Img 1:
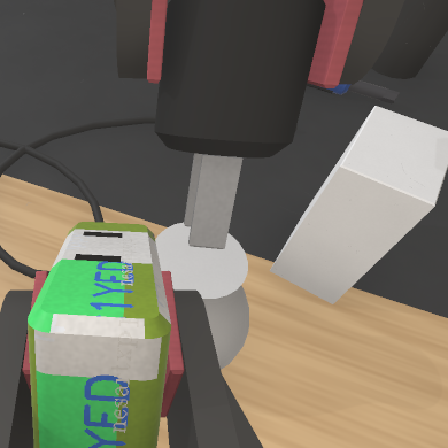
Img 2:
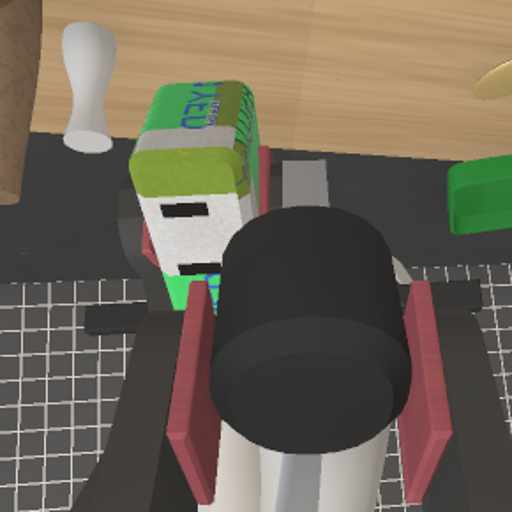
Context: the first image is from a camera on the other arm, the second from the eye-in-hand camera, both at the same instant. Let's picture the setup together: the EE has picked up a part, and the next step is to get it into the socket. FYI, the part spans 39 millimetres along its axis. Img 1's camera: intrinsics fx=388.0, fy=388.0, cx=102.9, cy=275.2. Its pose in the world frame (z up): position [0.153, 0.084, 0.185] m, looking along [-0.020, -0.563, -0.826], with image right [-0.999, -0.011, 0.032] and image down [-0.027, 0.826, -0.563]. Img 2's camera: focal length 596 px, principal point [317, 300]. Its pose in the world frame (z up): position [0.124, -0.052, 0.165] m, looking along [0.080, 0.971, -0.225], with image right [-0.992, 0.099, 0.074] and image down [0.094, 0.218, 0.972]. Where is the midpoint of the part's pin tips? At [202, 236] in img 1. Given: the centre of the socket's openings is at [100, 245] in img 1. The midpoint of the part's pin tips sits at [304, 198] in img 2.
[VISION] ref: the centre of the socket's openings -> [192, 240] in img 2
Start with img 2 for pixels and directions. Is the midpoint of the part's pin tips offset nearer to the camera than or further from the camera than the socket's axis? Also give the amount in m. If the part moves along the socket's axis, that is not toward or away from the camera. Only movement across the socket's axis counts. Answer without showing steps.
Nearer, 0.0118 m

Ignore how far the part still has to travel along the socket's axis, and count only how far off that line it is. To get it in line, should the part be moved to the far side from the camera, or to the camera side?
To the far side from the camera, 11.8 mm.

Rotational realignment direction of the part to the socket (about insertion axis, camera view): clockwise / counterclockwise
counterclockwise

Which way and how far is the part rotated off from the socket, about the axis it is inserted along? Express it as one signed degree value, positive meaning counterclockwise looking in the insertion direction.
-4°

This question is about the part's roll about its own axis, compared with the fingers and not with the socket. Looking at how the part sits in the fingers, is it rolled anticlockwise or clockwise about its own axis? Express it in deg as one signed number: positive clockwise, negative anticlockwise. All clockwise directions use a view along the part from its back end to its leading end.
0

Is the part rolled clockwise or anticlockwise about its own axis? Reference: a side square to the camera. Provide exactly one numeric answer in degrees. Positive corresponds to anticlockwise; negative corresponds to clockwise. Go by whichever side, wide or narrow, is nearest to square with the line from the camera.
-1

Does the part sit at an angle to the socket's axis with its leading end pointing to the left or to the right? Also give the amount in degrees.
Left, 2°

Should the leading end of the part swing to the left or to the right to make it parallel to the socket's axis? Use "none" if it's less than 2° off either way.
none

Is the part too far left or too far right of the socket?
right

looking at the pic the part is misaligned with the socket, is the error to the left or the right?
to the right
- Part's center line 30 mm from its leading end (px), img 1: [232, 60]
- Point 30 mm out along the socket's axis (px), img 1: [106, 53]
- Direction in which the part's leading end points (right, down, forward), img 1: [-0.06, 0.91, 0.41]
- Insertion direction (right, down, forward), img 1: [-0.03, 0.91, 0.40]
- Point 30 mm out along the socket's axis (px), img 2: [161, 386]
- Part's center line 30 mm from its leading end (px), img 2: [309, 343]
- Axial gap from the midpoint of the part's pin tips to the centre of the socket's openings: 0.0002 m
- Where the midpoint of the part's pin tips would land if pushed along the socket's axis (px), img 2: [304, 197]
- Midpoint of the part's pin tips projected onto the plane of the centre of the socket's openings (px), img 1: [202, 237]

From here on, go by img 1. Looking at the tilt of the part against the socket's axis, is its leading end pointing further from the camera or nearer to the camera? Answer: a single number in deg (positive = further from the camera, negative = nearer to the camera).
0

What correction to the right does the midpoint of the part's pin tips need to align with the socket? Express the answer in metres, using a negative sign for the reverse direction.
-0.0186
